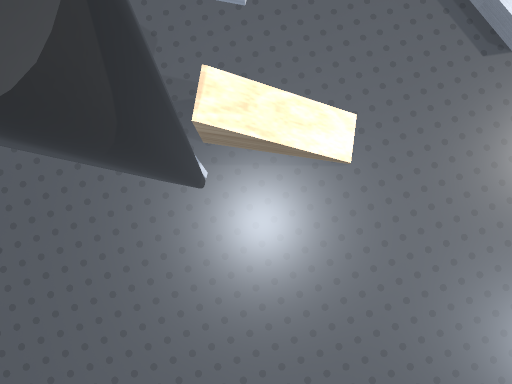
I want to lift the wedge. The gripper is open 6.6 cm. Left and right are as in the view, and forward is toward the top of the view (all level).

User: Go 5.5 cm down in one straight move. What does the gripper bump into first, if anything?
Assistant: Nothing
